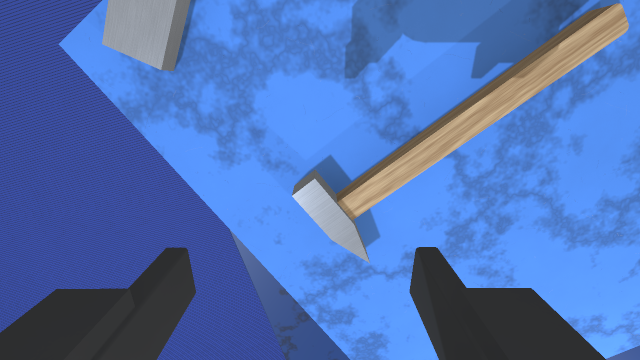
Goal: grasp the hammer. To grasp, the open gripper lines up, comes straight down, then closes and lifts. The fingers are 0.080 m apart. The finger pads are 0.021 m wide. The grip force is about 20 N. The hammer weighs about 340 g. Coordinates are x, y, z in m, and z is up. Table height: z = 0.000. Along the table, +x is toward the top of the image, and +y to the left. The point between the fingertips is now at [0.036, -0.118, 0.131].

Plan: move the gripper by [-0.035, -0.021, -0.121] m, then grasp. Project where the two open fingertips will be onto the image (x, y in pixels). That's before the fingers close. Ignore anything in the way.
[288, 209] and [383, 209]

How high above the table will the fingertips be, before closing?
0.010 m

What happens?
It's held firmly, and lifts cleanly.

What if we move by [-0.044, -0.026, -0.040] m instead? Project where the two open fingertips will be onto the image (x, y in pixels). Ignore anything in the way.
[284, 287] and [425, 286]

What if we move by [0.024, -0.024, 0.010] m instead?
[244, 226] and [511, 226]

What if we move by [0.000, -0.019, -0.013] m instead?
[252, 248] and [445, 248]

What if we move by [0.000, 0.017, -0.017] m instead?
[170, 243] and [357, 243]

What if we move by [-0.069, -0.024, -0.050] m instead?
[285, 307] and [410, 306]

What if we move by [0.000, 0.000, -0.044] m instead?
[231, 214] and [383, 214]

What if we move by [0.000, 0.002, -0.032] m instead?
[218, 226] and [384, 226]

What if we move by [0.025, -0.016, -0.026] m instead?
[248, 180] and [435, 180]
